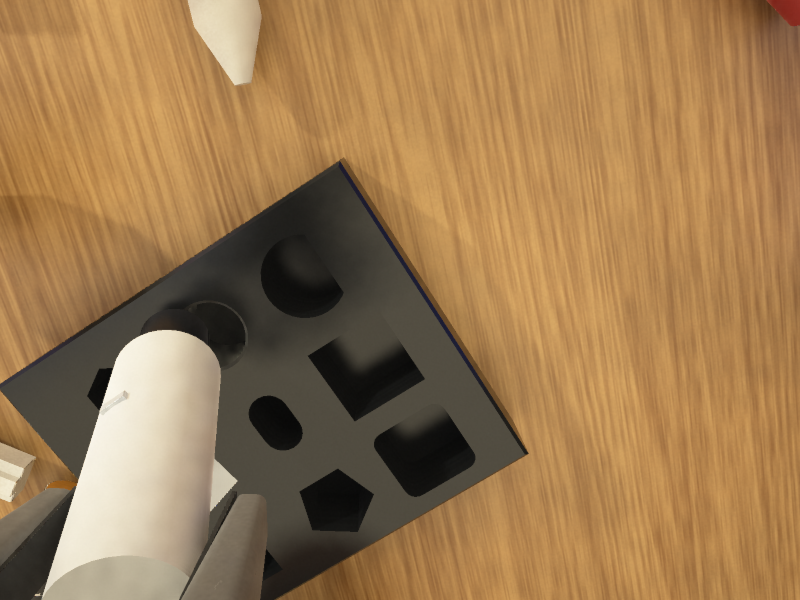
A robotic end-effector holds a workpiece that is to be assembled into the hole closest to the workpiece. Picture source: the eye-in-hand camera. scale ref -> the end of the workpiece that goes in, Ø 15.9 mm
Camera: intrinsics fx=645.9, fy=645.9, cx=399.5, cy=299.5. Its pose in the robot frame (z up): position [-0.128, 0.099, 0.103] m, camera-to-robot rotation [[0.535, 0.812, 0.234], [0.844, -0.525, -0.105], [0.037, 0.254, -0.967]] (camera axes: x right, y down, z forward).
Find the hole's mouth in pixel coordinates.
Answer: (210, 336)
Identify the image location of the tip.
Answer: (175, 337)
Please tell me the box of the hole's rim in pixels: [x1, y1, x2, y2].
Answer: [175, 303, 245, 369]
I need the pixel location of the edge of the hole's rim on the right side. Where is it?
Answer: (245, 336)
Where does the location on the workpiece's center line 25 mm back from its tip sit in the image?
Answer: (165, 390)
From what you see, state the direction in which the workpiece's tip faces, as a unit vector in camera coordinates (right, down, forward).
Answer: [-0.23, -0.39, 0.89]
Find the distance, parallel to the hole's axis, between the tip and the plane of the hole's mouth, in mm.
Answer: 2 mm
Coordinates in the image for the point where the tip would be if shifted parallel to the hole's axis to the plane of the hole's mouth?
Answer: (178, 334)
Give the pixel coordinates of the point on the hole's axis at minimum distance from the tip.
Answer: (207, 339)
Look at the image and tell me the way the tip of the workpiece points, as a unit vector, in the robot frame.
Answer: [-0.23, -0.08, -0.97]
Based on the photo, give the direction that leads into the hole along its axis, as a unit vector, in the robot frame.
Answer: [0.00, 0.00, -1.00]
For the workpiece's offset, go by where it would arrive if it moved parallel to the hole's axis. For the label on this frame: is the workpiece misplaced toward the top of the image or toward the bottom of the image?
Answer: Top
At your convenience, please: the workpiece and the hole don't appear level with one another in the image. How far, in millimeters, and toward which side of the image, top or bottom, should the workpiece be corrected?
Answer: Toward the bottom, 1 mm
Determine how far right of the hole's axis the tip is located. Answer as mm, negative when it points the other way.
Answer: -8
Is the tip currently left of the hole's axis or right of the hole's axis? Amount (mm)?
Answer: 8 mm left
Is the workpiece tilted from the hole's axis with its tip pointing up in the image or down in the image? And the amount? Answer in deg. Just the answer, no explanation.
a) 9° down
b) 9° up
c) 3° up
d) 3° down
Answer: b
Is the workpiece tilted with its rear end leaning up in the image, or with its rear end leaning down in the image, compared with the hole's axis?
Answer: Down
